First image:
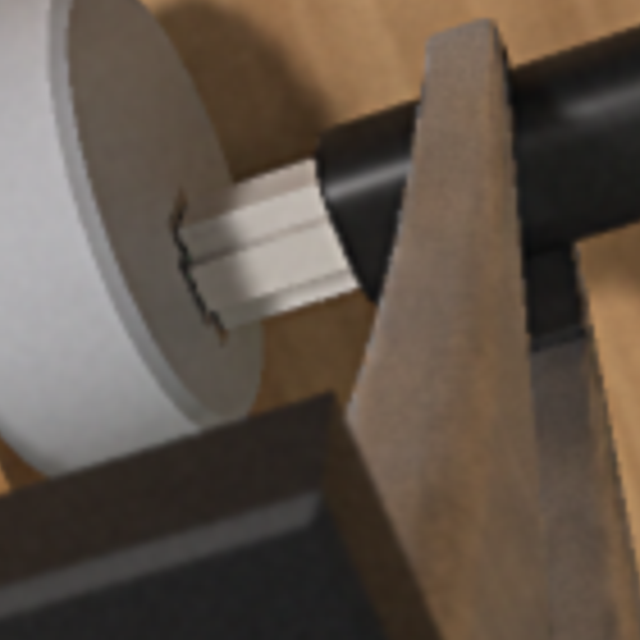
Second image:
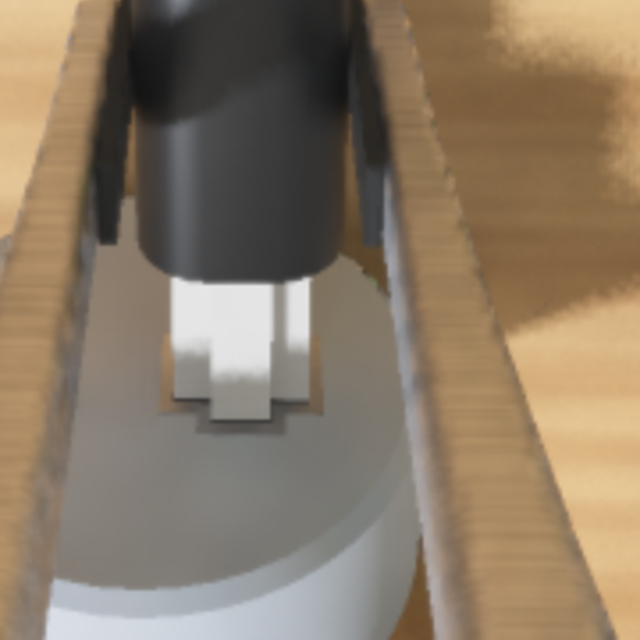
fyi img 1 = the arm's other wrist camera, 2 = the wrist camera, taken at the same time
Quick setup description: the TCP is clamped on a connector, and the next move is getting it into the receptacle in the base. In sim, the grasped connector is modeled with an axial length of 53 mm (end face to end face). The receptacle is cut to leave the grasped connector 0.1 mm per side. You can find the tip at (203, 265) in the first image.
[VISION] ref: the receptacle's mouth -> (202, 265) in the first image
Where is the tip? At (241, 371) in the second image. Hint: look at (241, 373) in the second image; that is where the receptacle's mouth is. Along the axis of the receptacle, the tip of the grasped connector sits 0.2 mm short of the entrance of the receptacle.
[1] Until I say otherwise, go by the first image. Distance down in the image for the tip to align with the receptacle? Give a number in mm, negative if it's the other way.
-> 0
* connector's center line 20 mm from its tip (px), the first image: (393, 203)
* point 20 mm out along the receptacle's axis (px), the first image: (392, 204)
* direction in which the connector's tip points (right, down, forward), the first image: [-0.94, 0.31, 0.13]
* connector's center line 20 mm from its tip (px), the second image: (240, 180)
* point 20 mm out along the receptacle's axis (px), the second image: (241, 181)
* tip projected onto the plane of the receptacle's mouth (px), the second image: (241, 373)
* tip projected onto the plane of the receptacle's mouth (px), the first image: (202, 265)
